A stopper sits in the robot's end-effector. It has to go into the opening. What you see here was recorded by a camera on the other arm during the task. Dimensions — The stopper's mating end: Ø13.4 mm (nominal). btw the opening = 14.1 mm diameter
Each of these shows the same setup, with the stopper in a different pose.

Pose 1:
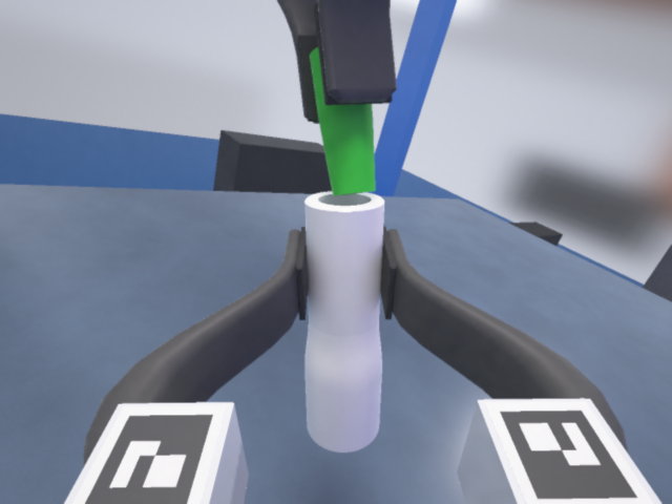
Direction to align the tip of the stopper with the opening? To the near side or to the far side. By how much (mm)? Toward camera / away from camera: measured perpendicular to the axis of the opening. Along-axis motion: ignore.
far side, 1.6 mm
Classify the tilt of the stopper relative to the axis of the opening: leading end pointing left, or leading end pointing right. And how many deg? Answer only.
right, 7°
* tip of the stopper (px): (354, 193)

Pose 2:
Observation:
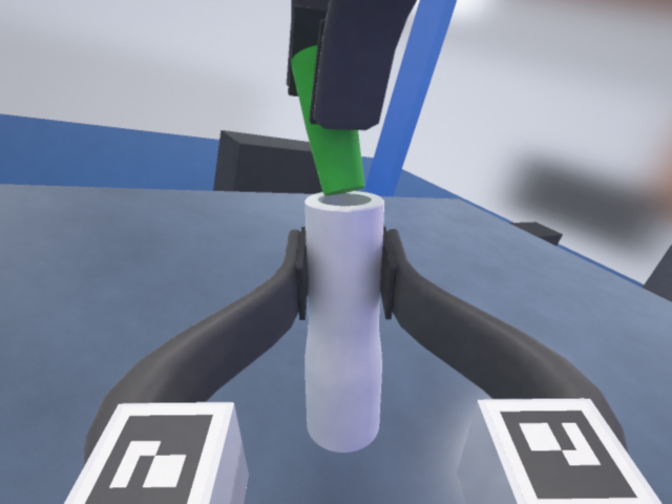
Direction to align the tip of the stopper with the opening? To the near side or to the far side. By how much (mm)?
far side, 0.1 mm
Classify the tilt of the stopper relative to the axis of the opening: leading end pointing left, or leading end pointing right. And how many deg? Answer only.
right, 12°
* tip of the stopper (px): (344, 191)

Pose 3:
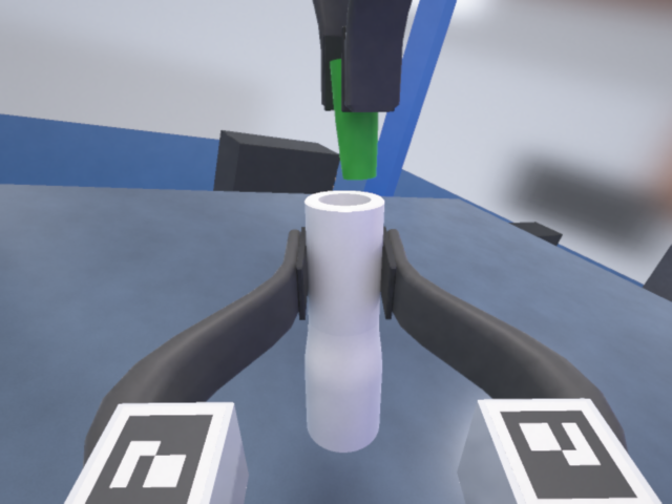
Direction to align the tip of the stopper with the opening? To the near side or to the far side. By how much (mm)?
near side, 26.6 mm
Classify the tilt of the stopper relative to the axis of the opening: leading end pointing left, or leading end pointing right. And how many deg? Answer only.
right, 4°
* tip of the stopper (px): (359, 177)

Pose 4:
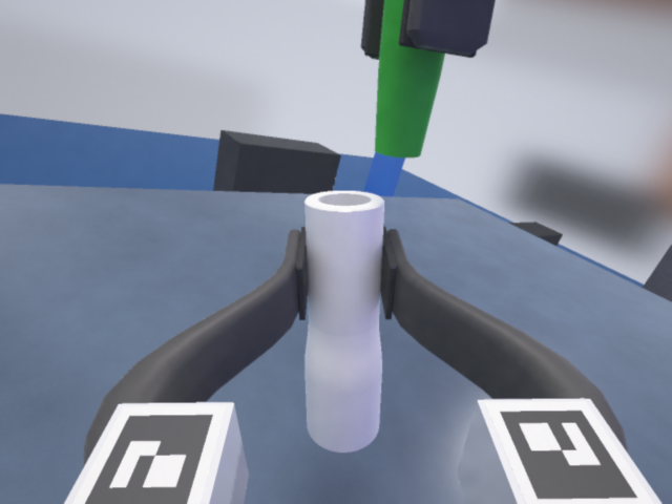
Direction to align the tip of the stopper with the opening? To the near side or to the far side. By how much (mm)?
far side, 5.0 mm
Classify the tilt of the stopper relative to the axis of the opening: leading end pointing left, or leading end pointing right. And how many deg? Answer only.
left, 5°
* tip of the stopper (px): (397, 152)

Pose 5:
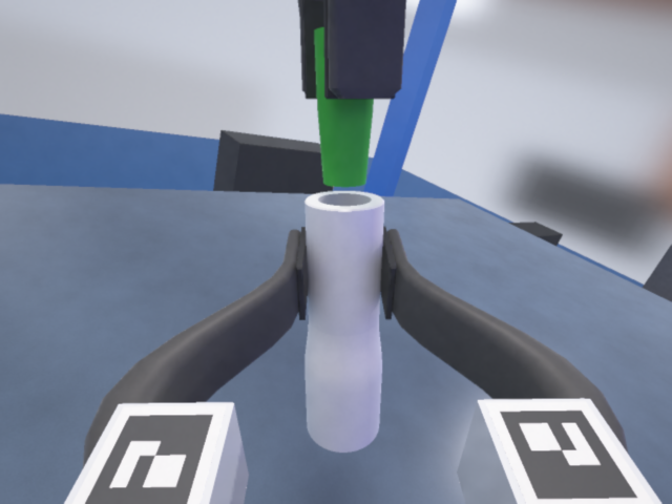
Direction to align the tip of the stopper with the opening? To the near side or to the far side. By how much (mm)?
0.0 mm
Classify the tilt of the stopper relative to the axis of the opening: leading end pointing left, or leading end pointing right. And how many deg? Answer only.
0°
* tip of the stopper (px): (344, 182)

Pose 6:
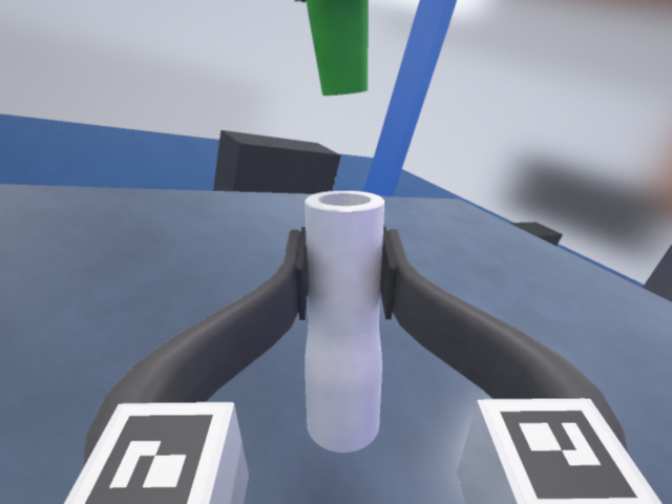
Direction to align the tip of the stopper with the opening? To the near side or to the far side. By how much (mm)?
near side, 0.2 mm
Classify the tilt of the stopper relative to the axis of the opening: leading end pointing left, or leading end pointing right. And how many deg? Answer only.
right, 5°
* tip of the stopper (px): (344, 92)

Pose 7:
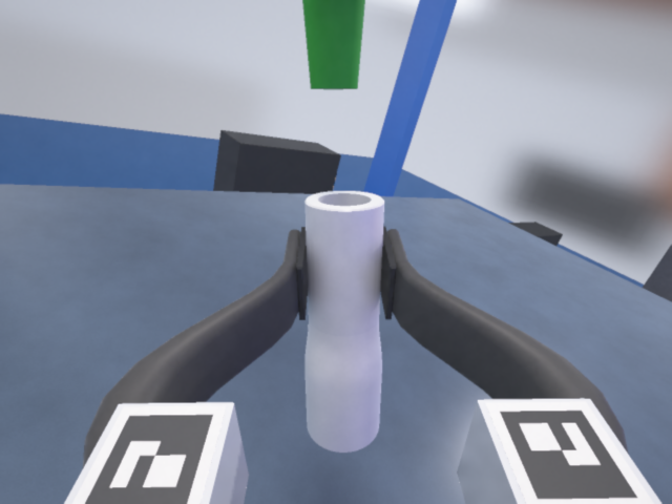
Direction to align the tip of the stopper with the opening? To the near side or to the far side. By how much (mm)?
far side, 2.7 mm
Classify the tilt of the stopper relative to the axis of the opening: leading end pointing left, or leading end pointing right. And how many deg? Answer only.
0°
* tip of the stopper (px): (334, 88)

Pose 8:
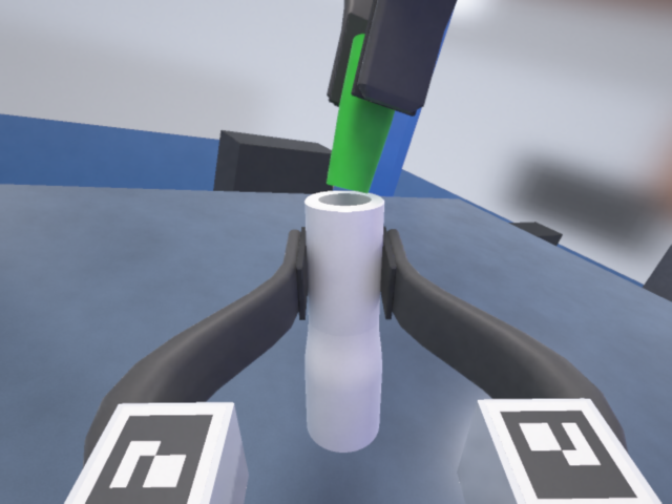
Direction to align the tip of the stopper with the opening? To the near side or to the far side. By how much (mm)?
far side, 1.9 mm
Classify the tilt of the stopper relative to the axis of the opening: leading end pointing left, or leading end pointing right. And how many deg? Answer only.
left, 14°
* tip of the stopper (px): (347, 188)
